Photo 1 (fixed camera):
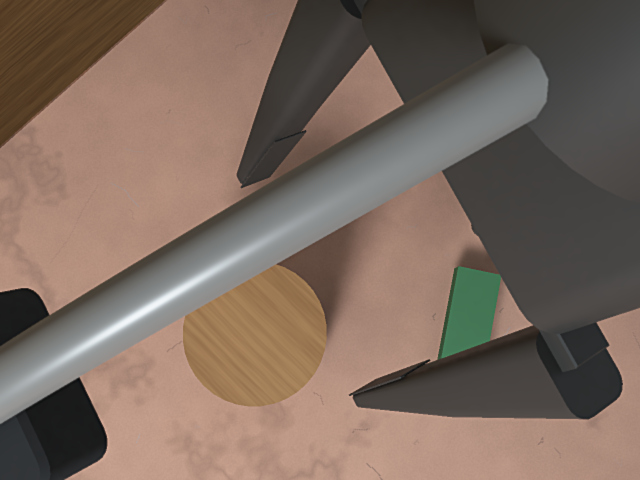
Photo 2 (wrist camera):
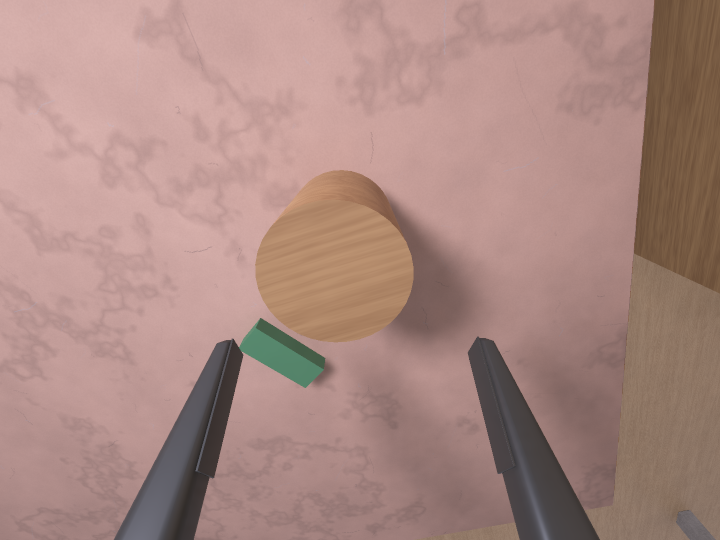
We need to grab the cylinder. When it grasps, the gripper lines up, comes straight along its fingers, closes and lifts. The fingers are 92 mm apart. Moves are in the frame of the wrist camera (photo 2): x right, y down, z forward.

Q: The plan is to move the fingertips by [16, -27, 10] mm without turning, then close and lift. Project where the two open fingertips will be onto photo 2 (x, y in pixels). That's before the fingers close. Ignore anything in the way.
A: [286, 277] and [502, 275]

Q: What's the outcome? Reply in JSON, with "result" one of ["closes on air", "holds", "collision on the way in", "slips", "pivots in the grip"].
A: {"result": "collision on the way in"}

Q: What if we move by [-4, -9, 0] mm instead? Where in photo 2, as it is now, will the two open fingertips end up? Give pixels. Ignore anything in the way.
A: [229, 324] and [462, 322]
